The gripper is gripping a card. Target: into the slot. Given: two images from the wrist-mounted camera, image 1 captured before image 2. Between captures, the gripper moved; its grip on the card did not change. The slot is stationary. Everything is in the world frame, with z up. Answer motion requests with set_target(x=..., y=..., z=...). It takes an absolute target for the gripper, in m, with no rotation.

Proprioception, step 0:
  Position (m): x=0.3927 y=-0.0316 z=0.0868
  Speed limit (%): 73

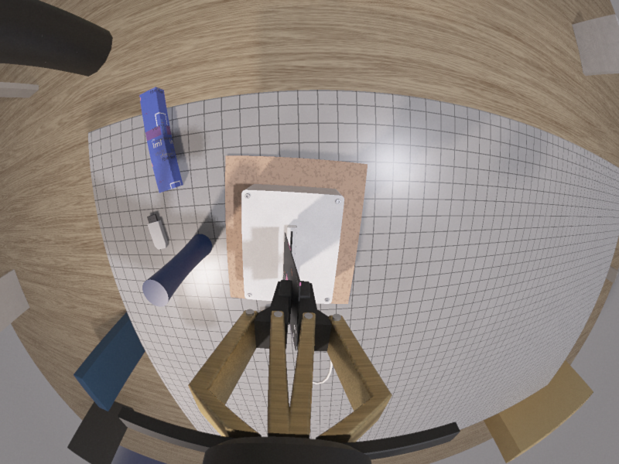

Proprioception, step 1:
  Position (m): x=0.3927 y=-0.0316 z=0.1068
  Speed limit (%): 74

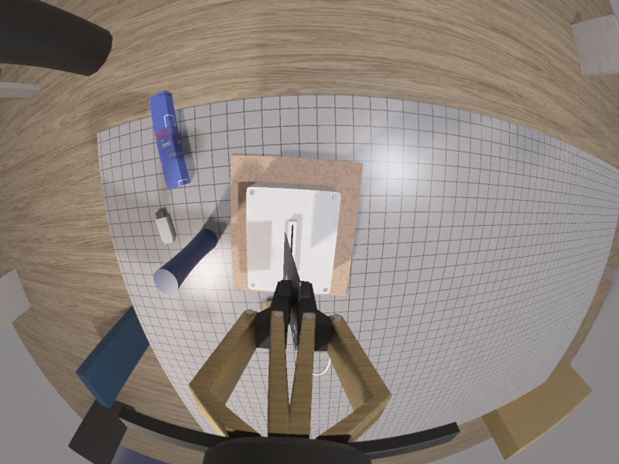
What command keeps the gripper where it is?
set_target(x=0.3927, y=-0.0316, z=0.1068)

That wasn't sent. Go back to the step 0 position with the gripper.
set_target(x=0.3927, y=-0.0316, z=0.0868)
